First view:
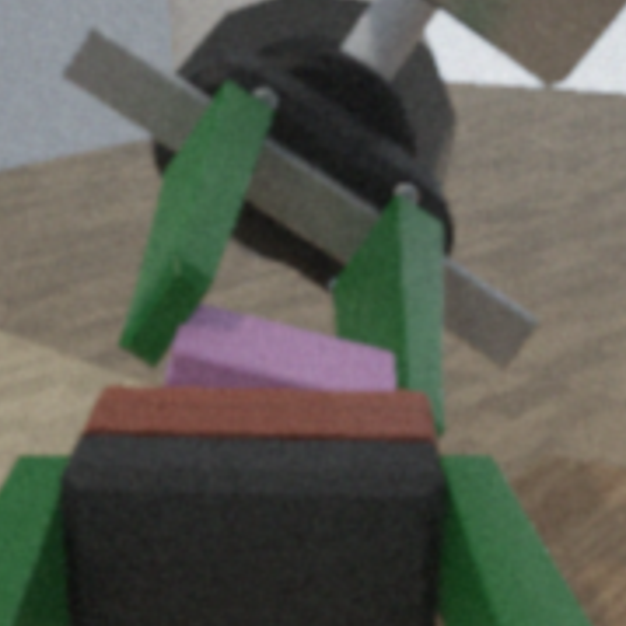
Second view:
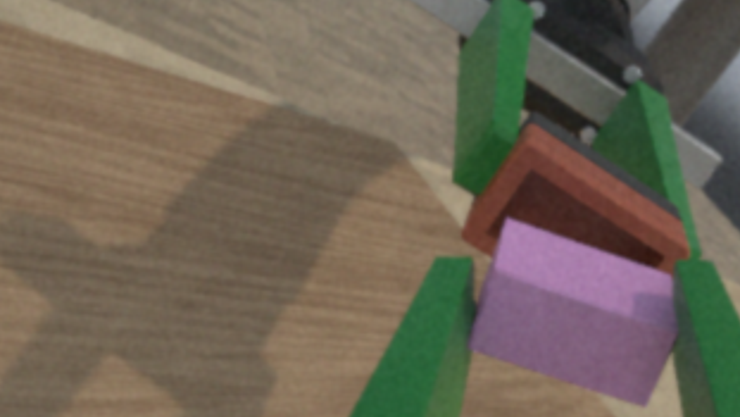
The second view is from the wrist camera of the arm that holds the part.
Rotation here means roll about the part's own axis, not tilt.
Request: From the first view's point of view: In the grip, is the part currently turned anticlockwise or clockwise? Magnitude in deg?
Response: Anticlockwise, 19°
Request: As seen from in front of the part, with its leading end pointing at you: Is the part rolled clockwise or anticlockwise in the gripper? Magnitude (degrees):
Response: Anticlockwise, 19°
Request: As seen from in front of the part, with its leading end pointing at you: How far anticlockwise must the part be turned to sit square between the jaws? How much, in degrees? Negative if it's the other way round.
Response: -19
